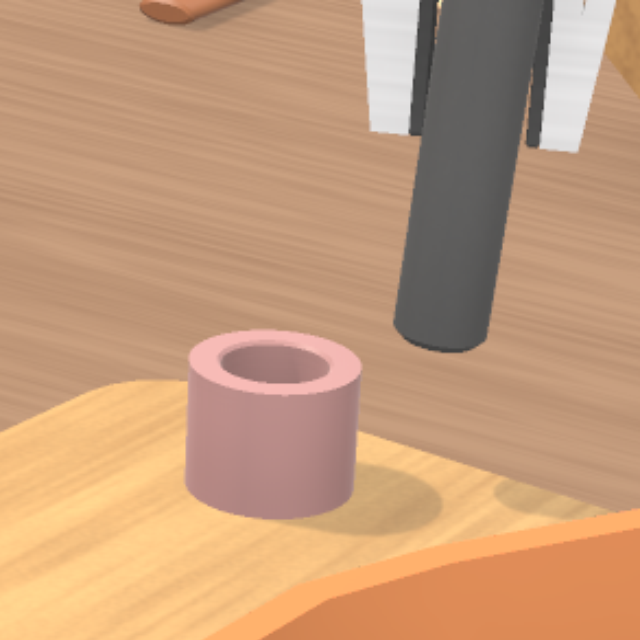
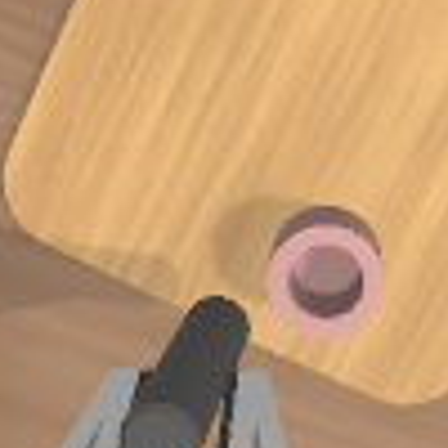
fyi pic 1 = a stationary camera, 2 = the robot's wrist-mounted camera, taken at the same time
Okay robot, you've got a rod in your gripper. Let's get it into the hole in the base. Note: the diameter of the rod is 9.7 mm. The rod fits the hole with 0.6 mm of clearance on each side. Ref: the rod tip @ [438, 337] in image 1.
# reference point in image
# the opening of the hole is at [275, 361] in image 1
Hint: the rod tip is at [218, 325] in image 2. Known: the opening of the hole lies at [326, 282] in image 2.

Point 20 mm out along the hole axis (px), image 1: [285, 169]
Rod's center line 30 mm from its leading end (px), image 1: [484, 51]
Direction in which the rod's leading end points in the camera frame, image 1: [-0.16, 0.88, 0.44]
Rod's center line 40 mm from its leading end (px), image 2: [164, 431]
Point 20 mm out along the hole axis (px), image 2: [326, 325]
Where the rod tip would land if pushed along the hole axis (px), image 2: [219, 320]
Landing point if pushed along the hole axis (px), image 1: [437, 356]
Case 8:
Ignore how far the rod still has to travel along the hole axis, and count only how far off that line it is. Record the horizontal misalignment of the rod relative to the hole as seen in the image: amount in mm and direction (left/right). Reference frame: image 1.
16.3 mm right
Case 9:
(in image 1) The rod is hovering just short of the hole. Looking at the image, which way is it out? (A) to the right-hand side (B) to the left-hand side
A
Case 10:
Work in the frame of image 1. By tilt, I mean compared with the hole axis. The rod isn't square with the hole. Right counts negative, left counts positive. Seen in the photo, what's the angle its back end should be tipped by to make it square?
4°
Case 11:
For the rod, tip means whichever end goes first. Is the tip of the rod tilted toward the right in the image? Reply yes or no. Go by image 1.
no
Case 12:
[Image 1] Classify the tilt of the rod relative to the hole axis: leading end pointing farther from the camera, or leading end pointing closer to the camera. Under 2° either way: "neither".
neither
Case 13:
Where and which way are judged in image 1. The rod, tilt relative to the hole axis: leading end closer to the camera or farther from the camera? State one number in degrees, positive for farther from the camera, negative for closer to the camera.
0
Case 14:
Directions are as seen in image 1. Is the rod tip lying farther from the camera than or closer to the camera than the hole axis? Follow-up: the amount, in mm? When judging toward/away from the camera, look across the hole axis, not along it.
Farther, 4.4 mm
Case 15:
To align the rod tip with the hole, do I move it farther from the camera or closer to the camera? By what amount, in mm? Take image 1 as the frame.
Closer, 4.4 mm
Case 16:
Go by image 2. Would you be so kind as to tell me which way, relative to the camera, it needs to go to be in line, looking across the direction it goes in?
Toward the camera
